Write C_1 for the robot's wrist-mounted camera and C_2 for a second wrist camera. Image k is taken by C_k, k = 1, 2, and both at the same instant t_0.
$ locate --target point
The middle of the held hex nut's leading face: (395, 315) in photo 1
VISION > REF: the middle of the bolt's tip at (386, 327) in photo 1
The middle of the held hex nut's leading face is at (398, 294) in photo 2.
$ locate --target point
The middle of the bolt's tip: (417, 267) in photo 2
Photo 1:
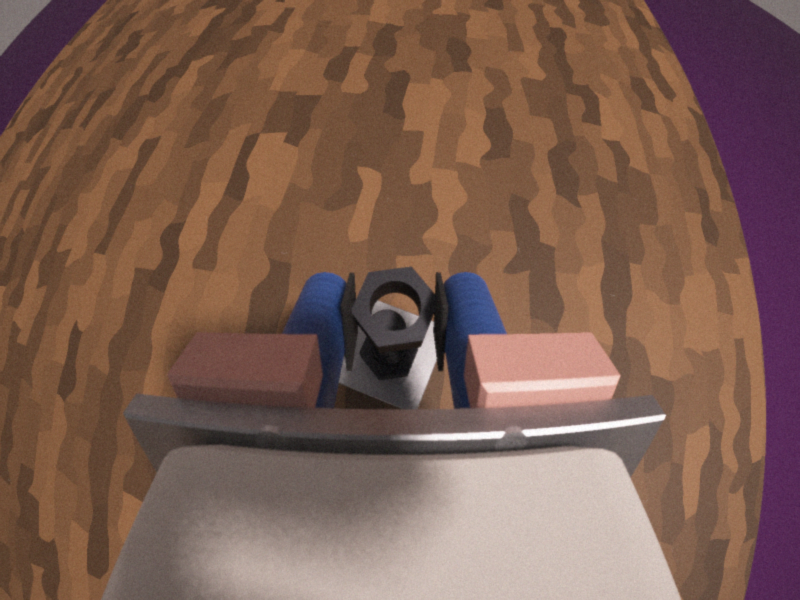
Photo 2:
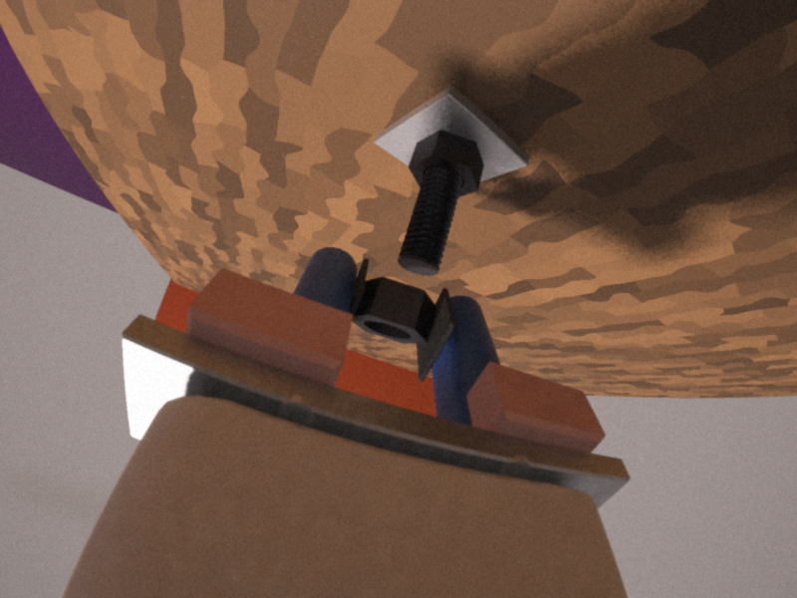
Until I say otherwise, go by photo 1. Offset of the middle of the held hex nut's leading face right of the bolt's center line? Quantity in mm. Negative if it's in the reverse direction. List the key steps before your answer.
Leading end at (395, 315), bolt at (386, 327)
Gap along the axis ≈ 8.6 mm
Pushed straight on, it lands at (395, 324)
Its miss has a component of 9.3 px right
Scale that way ≈ 3.43 px/mm
Offset = 9.3 / 3.43 = 2.7 mm
So: +2.7

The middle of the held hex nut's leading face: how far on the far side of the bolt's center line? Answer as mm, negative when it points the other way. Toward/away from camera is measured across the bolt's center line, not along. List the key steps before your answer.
Photo 1: leading end at (395, 315), bolt at (386, 327)
Photo 2: leading end at (398, 294), bolt at (417, 267)
Let g be the gap along the axis, d the offset away from photo 1's camera, and s the offset to the right in photo 1
s ≈ 2.7 mm
In photo 1 it looks 3.0 mm out along the axis: 0.26 g + 0.96 d - 0.04 s = 3.0
In photo 2 it looks 8.3 mm out along the axis: 0.94 g + 0.35 d - 0.05 s = 8.3
Solving: g = 8.6 mm, d = 0.9 mm
So: +0.9

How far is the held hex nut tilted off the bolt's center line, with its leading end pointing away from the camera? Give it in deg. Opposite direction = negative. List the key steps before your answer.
Leading end at (395, 315)
10 mm back along its center line: (395, 305)
If it were straight, that would be at (394, 303)
The difference has a component of 1.6 px toward the camera
At about 3.85 px/mm, that's 1.6 / 3.85 = 0.4 mm
Its rear end leans asin(0.4 / 10) = 2° that way, so its leading end points away from the camera
So: +2
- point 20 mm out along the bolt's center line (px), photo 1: (383, 306)
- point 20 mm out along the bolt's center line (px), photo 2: (396, 337)
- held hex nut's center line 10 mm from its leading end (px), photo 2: (387, 329)
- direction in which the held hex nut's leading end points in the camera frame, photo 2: [0.28, -0.91, 0.30]
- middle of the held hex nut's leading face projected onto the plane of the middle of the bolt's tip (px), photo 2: (407, 265)
